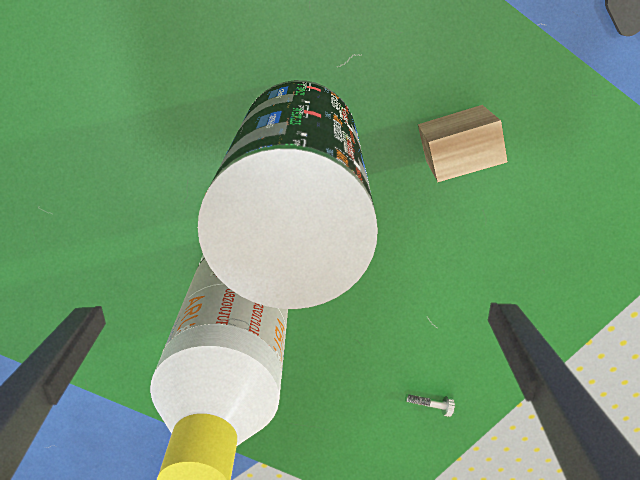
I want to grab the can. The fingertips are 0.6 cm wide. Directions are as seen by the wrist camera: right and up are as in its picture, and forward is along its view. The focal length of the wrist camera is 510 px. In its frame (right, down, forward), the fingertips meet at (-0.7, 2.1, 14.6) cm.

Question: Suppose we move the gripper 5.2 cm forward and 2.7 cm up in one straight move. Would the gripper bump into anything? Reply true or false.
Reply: false

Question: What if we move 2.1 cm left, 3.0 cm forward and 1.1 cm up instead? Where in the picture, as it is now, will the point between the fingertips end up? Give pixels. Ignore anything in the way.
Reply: (238, 269)

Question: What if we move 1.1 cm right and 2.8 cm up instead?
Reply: (333, 213)

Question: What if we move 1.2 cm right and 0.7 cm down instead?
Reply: (336, 337)

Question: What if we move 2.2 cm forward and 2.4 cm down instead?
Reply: (299, 377)

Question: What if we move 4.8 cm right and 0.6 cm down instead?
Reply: (464, 333)
